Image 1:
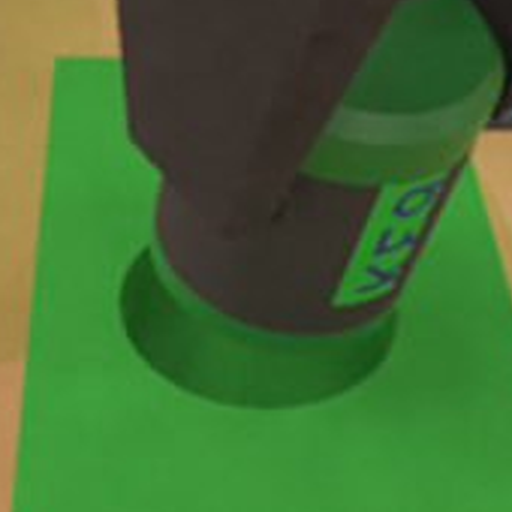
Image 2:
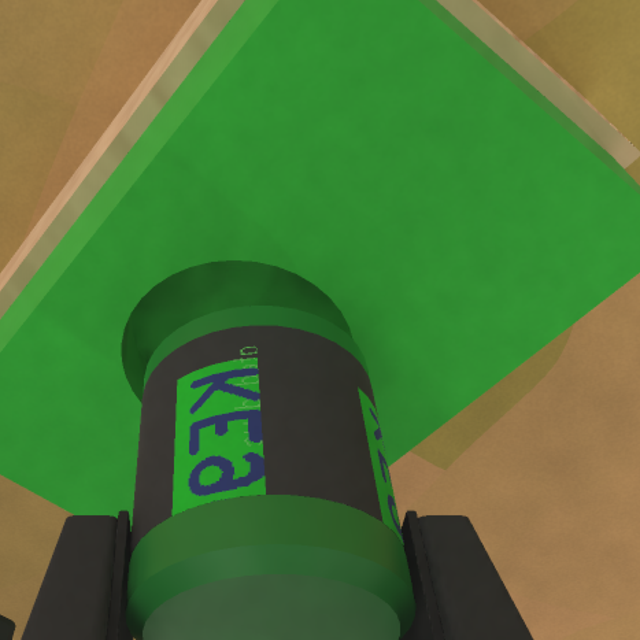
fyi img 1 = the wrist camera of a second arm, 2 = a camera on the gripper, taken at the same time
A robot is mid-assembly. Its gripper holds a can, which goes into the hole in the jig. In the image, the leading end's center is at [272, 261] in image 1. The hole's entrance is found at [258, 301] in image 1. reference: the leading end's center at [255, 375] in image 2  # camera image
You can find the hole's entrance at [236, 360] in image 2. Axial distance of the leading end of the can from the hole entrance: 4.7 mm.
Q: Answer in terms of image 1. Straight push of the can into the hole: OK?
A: No. Swing the can's back end 9° to the left and 4° further from the camera, pivoting on its leading end. Move the can 1.3 mm to the left and 2.7 mm nearer to the camera. Then push it straight in.
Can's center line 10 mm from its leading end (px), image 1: [292, 206]
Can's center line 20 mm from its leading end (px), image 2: [262, 496]
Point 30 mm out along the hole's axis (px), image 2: [228, 517]
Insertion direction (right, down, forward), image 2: [0.07, -0.52, 0.85]
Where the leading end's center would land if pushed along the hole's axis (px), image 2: [255, 355]
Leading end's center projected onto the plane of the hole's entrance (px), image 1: [269, 287]
